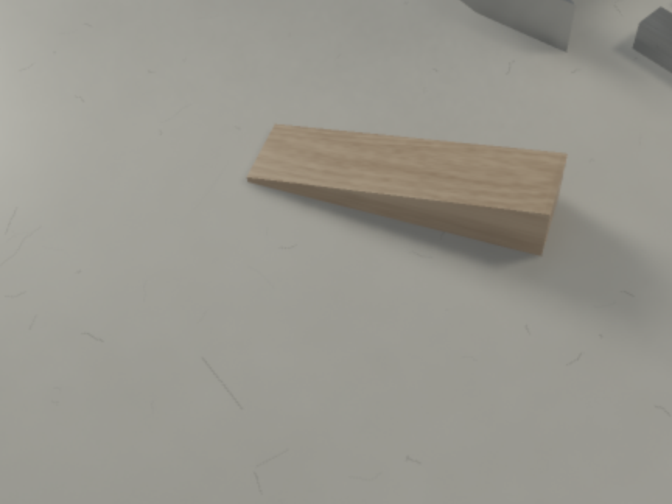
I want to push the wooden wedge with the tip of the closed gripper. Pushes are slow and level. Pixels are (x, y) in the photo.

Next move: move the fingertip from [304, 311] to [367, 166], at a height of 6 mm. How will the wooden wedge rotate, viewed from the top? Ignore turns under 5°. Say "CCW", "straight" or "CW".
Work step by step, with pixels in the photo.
In the photo, it goes mostly up.
The center of mass is at [440, 184].
The push's line passes left of the center of mass.
Pushing up, left of the center of mass, turns it clockwise.
Answer: CW
